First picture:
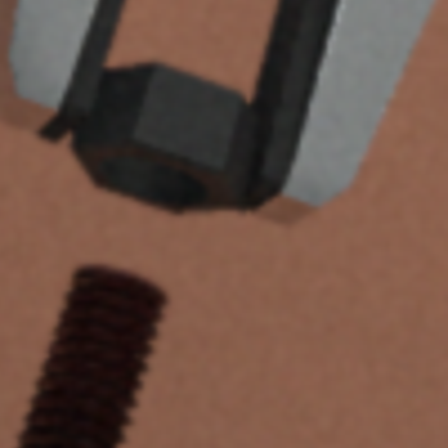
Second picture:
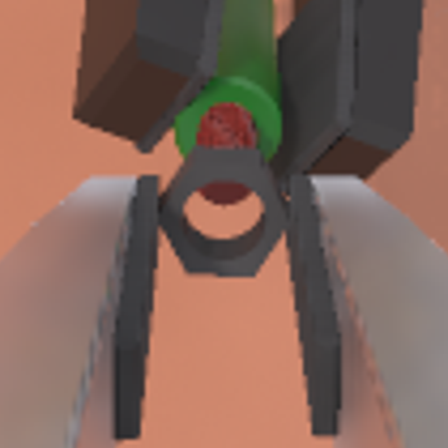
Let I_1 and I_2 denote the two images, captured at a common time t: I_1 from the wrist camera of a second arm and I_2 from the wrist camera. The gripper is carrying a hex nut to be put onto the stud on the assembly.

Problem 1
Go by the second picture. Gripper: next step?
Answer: It's lined up and straight, so slide it straight on.
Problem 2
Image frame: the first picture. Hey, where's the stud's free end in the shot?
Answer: (122, 283)
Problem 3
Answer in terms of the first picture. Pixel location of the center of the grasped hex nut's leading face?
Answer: (154, 181)
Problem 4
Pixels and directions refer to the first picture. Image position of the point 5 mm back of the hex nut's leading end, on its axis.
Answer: (177, 101)
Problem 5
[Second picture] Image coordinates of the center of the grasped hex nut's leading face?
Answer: (223, 200)
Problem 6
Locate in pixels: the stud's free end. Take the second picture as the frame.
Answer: (224, 175)
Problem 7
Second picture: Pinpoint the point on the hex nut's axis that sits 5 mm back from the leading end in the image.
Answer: (223, 220)
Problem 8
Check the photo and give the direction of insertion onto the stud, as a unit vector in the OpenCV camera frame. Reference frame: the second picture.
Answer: [-0.05, -0.17, 0.98]
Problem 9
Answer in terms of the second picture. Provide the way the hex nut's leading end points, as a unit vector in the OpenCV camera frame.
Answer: [-0.08, -0.17, 0.98]
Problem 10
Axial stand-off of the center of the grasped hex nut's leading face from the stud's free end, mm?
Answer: 6.1 mm
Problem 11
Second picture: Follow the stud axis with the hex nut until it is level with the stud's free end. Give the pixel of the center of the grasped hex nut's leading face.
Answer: (224, 177)
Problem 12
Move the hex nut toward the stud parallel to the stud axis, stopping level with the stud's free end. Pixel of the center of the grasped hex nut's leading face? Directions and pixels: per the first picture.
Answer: (120, 283)
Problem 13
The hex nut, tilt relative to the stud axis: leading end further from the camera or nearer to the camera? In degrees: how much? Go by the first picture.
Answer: Further, 0.5°
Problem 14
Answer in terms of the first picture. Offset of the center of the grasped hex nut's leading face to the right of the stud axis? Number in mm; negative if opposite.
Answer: -0.1
